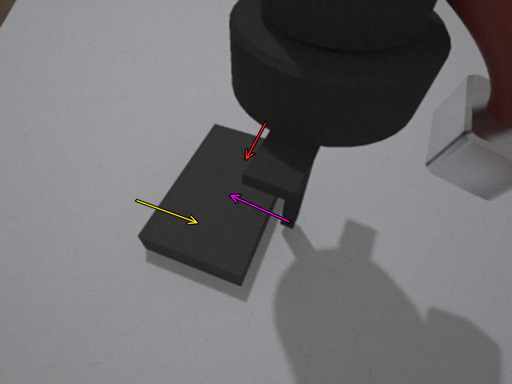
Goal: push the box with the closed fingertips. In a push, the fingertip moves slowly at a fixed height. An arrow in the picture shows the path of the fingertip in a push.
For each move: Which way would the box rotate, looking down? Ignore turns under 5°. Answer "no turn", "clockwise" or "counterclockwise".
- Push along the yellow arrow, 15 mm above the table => counterclockwise
